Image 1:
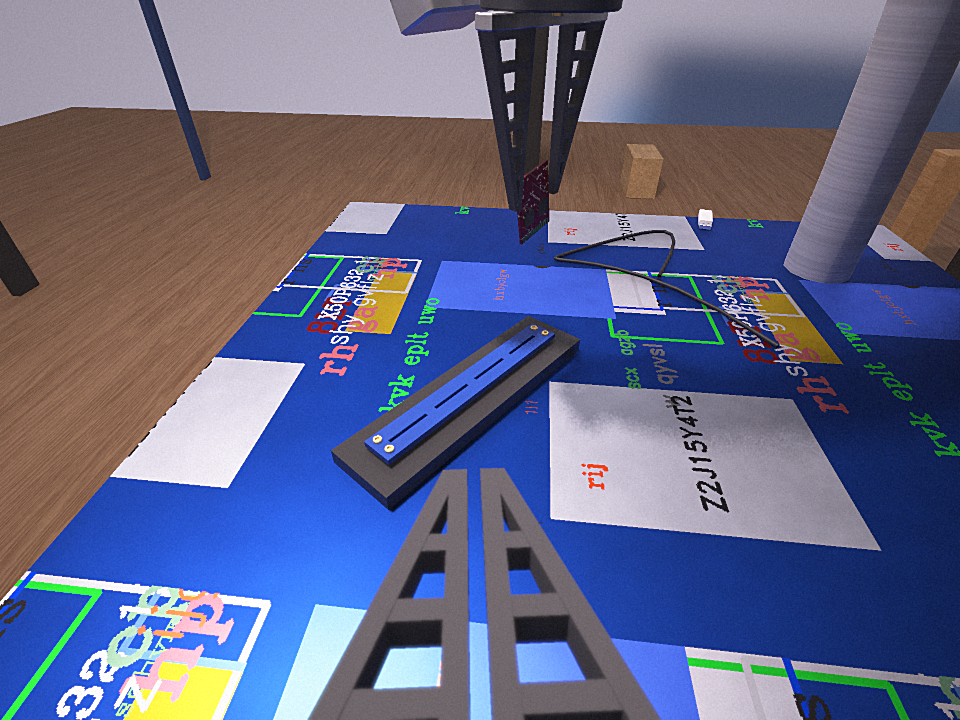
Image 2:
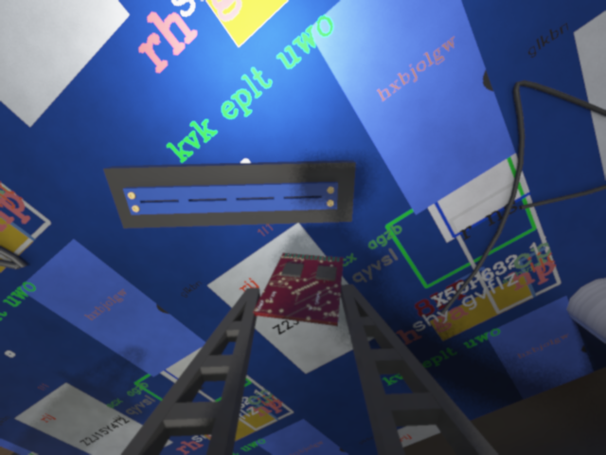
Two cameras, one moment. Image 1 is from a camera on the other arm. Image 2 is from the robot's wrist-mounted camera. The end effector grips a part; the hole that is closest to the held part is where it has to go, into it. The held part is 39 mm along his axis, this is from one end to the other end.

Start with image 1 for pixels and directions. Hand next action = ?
Tilt the part's rear end 7° right and 11° farther from the camera, pivoting on its leading end. Move the part 2.8 mm left and 0.9 mm closer to the camera. Then push it straight in.
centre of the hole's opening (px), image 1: [522, 344]
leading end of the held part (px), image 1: [535, 232]
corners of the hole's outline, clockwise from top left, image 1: [508, 352], [533, 335], [535, 336], [510, 354]
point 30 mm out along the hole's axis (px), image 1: [524, 308]
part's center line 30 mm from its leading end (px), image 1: [532, 187]
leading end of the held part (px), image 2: [312, 256]
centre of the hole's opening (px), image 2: [302, 197]
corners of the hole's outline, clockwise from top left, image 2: [283, 196], [321, 195], [321, 198], [283, 199]
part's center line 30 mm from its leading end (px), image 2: [299, 299]
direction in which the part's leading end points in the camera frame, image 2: [0.19, -0.42, 0.89]
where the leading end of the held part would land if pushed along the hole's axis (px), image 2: [305, 199]
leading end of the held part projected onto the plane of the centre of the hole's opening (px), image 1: [526, 343]

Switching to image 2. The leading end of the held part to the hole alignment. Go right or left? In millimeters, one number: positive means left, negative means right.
+2.1
